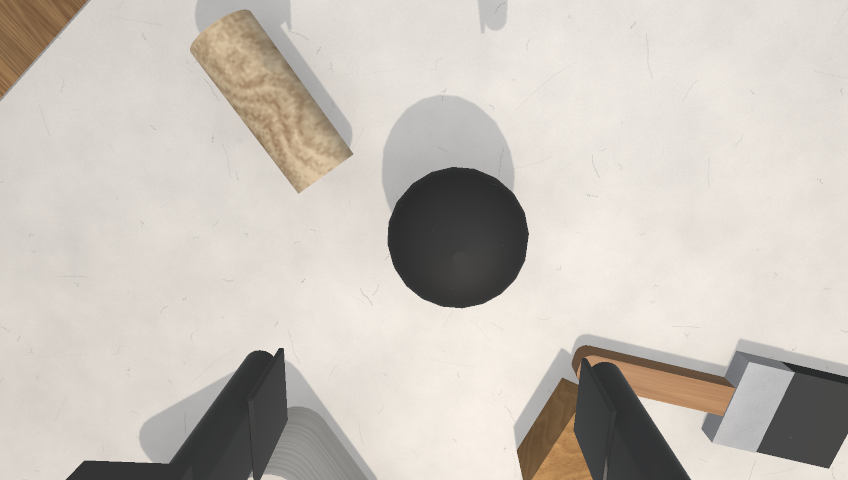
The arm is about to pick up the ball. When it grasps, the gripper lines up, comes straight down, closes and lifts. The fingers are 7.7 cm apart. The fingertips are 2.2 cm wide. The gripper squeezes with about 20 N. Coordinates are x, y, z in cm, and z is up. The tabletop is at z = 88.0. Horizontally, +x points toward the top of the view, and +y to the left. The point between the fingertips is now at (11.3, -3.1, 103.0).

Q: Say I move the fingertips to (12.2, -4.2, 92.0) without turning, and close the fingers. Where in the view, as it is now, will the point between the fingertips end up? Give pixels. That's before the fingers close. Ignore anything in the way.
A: (459, 242)

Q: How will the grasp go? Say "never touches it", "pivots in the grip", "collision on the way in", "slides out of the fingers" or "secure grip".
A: secure grip
